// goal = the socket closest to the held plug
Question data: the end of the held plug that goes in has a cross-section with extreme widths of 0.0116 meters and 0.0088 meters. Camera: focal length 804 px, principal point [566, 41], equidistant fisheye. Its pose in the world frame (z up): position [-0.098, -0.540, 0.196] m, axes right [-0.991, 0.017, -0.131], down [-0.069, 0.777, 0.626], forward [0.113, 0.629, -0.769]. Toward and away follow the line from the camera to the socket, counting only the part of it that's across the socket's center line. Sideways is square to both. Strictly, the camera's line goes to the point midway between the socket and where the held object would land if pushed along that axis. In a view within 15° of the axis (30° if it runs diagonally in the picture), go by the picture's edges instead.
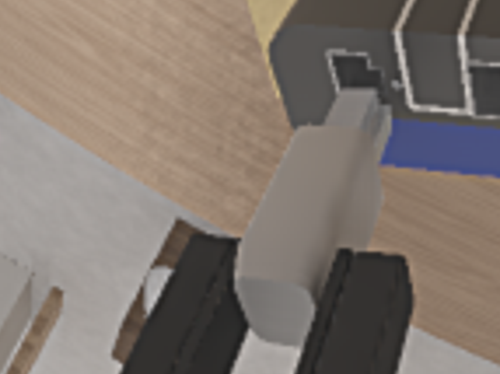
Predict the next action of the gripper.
Tilt the held plug's rear end 9° away from the camera, pivoting on its leading end. Shift the held plug 4.2 mm left and 5.0 mm towards the camera. Then push it straight in.

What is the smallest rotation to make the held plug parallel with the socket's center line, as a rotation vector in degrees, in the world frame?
[-8, 4, 0]

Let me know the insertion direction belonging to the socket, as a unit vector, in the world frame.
[0.00, 0.00, -1.00]

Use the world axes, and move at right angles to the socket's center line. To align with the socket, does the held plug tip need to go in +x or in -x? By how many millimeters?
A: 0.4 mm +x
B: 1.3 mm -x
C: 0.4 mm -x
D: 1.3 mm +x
D

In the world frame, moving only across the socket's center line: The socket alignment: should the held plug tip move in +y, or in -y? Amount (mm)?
-y, 6.4 mm
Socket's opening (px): [353, 79]
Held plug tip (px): [362, 114]
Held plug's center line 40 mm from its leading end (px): [296, 272]
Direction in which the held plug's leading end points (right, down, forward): [0.05, -0.52, 0.85]
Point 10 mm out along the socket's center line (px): [335, 117]
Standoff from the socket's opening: 2.3 mm
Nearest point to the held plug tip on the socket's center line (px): [349, 87]
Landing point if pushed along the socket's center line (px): [366, 105]
